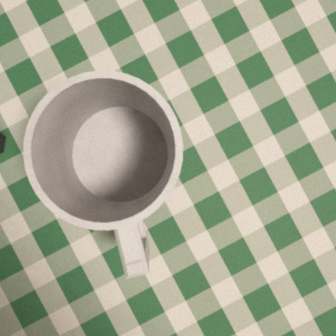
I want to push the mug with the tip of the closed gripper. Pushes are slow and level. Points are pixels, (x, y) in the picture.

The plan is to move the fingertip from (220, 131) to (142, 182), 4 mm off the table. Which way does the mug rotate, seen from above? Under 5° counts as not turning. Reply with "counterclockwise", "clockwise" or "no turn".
clockwise
